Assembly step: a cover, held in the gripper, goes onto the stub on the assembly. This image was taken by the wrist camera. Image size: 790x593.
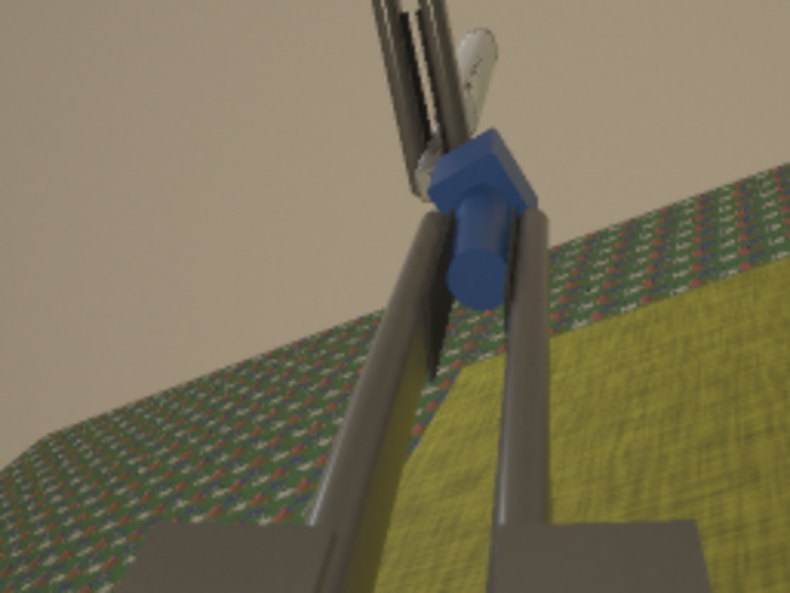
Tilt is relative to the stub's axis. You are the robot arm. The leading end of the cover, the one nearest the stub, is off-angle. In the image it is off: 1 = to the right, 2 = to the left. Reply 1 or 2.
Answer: 2
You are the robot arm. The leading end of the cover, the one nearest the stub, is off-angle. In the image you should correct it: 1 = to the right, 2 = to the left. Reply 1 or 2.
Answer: 1
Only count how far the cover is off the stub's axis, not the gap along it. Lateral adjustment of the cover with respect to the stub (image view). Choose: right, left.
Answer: Left
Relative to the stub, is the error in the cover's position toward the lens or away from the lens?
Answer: Toward the lens
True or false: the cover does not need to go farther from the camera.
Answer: False
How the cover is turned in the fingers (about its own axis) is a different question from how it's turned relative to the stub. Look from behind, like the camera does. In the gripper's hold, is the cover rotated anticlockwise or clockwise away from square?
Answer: It's rotated anticlockwise by 28 degrees.
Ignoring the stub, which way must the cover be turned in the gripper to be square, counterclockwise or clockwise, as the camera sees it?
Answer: It must be turned clockwise in the gripper.
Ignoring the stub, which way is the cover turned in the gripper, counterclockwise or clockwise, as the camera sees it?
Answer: It's turned counterclockwise in the gripper.
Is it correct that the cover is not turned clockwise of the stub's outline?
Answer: Yes
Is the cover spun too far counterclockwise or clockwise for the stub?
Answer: Counterclockwise
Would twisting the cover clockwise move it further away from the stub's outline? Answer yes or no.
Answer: No
